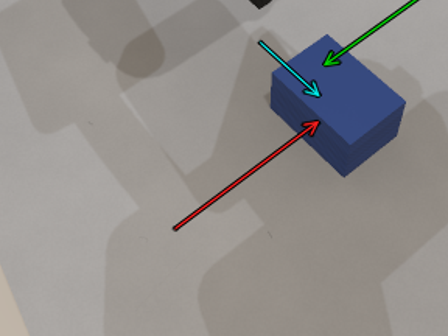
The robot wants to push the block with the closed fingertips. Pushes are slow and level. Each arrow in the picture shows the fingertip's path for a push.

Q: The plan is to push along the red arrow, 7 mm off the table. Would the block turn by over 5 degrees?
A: No.

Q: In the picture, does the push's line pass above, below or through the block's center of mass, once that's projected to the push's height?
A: Through it

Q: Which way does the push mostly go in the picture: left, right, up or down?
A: right

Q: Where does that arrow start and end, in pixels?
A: From (175, 228) to (317, 122)
